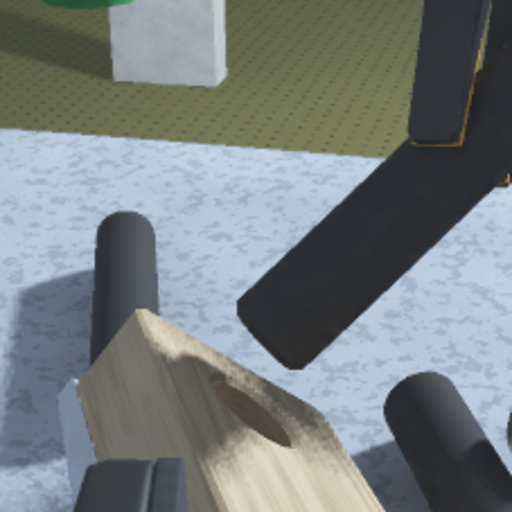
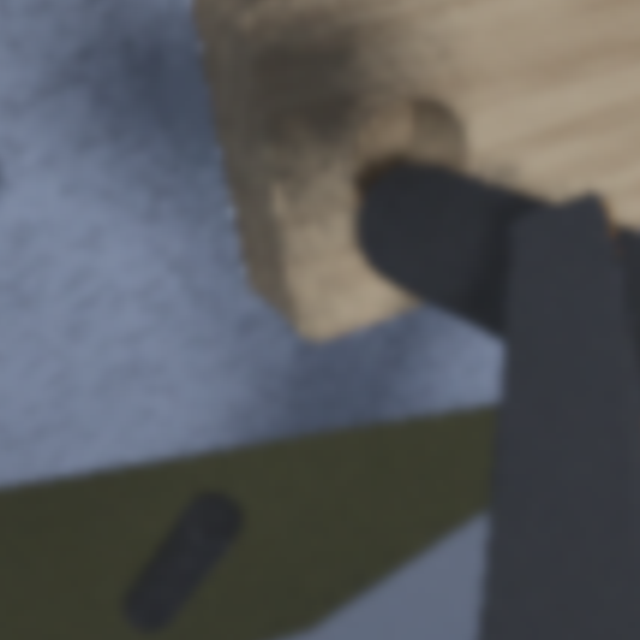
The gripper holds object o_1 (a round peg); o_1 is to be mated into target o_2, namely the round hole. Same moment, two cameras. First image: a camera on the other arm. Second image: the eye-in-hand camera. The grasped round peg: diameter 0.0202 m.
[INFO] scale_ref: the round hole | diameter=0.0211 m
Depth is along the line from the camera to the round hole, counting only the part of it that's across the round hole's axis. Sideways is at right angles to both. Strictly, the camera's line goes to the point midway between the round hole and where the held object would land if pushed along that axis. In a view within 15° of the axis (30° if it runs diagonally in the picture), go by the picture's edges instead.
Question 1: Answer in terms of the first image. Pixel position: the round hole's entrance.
(255, 410)
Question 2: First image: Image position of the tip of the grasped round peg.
(263, 341)
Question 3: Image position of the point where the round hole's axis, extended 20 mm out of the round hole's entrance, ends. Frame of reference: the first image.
(315, 338)
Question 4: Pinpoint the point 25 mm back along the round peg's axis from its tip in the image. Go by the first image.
(350, 259)
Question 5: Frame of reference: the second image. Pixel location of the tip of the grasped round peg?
(413, 224)
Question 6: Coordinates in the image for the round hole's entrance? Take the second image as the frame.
(415, 161)
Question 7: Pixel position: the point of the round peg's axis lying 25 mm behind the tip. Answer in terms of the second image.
(486, 254)
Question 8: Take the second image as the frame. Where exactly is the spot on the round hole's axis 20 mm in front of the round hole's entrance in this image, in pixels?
(476, 199)
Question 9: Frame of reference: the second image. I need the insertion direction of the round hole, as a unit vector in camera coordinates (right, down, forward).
[-0.58, -0.32, 0.75]
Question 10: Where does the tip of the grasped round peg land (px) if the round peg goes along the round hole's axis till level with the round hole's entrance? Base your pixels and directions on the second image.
(379, 201)
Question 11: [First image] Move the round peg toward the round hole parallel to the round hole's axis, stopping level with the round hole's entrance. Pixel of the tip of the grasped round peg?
(229, 383)
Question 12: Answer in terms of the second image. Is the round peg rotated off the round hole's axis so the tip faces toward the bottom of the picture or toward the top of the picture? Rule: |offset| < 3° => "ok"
down
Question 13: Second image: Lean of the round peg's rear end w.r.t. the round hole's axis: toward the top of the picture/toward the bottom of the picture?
up
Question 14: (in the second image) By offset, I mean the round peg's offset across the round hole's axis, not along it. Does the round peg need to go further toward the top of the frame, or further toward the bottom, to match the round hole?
Further toward the top
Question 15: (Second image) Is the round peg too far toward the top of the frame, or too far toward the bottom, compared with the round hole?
Too far toward the bottom
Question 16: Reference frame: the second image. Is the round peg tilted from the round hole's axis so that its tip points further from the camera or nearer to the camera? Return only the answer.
further
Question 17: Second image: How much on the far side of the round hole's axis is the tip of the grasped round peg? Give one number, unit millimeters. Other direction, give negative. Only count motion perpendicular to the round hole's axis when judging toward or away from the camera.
-2
